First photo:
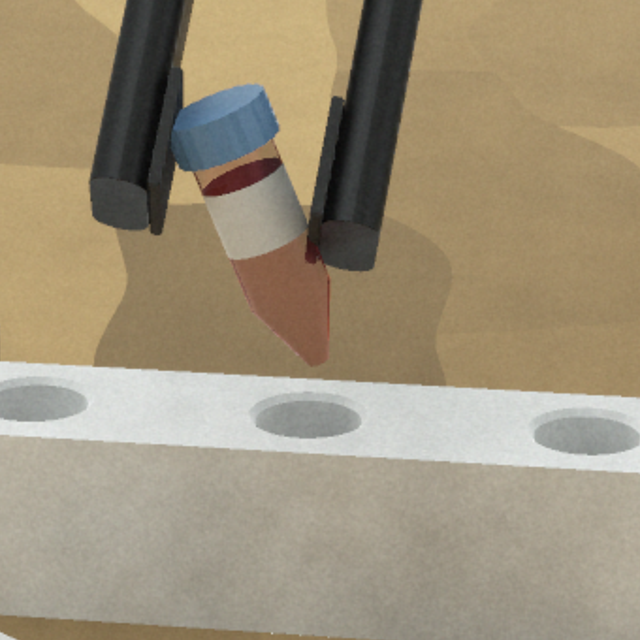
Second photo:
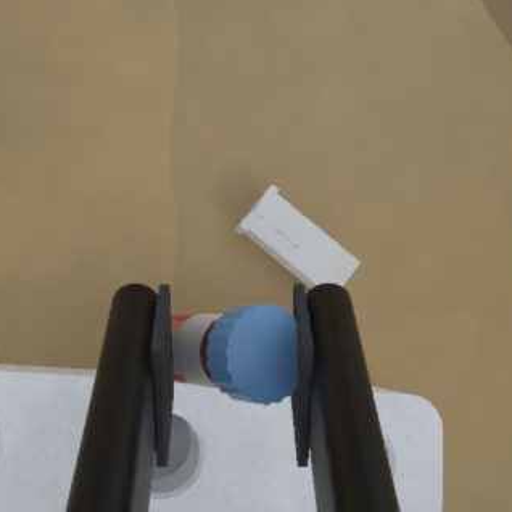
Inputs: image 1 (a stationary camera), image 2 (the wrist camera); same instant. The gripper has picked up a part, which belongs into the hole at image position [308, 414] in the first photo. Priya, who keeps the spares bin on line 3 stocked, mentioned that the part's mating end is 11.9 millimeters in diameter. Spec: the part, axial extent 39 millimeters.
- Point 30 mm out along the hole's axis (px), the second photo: (176, 478)

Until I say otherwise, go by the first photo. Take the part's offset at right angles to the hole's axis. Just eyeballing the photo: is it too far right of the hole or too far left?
It's too far right.
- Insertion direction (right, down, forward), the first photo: [-0.01, 0.92, 0.38]
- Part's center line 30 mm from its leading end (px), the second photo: (235, 351)
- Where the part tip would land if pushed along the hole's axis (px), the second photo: (149, 344)
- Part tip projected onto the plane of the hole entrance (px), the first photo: (318, 473)
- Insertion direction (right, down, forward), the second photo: [-0.15, 0.23, 0.96]
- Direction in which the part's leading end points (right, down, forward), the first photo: [0.36, 0.87, 0.33]
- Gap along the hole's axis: 17 mm

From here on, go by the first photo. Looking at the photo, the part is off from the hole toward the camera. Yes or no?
Yes

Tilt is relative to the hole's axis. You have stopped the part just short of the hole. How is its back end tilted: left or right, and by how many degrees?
Left, 21.6°

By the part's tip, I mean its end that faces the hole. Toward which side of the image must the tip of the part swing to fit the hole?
Left
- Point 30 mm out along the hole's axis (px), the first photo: (308, 223)
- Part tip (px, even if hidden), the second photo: (155, 346)
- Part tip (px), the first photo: (318, 361)
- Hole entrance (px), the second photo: (162, 452)
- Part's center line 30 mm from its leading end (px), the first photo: (238, 169)

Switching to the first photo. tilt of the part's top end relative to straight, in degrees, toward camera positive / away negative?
-2.2°

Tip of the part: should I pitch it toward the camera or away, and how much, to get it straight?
Away, 2.2°

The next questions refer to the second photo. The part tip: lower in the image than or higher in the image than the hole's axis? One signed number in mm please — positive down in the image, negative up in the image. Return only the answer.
-22
